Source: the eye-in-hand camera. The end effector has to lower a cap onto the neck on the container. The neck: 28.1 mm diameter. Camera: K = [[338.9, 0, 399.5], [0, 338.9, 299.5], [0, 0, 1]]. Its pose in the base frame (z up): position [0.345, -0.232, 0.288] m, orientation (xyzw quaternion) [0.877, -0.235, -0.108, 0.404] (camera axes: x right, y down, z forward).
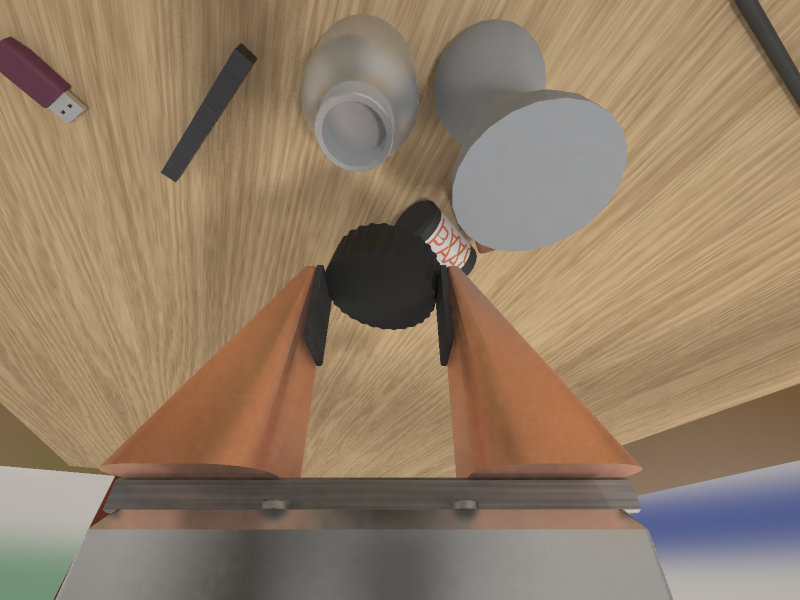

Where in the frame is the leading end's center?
(387, 267)
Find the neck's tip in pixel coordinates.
(354, 136)
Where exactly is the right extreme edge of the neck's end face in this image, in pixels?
(391, 141)
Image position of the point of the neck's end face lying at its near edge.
(356, 94)
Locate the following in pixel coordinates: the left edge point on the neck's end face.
(316, 130)
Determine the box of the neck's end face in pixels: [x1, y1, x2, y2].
[316, 94, 391, 171]
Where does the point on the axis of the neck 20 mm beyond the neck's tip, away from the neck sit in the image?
(348, 164)
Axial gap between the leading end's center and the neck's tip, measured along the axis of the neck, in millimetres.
44 mm
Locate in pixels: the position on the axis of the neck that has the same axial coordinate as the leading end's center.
(340, 207)
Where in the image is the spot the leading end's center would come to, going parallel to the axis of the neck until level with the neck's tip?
(390, 192)
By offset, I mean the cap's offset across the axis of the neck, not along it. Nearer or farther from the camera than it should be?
farther
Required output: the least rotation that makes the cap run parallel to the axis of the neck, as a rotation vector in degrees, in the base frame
[6, 9, 0]
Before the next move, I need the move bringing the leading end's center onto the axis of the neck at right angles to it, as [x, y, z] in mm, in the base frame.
[0.7, 25.9, 0.0]
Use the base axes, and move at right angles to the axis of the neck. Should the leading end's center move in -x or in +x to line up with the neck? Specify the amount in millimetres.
+x, 1 mm
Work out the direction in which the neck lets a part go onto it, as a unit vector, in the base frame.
[0.00, 0.00, -1.00]
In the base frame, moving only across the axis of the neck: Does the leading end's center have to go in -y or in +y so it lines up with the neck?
+y
